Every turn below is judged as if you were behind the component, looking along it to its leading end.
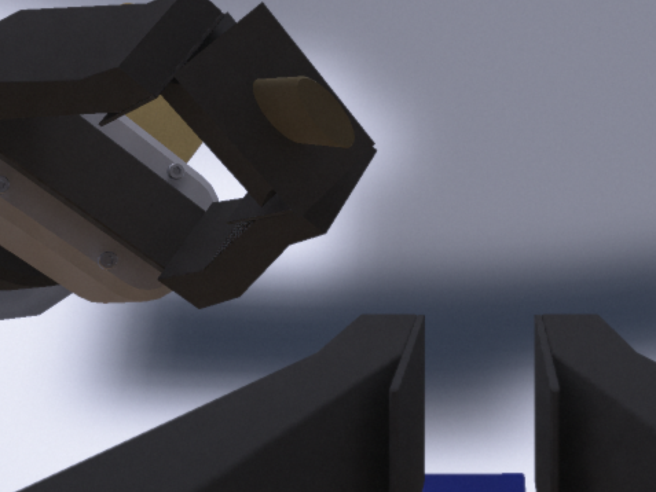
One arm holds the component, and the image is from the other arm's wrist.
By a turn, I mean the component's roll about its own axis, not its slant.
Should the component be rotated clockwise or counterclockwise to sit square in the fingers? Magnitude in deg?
9° clockwise

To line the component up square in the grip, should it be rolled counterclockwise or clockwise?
Clockwise
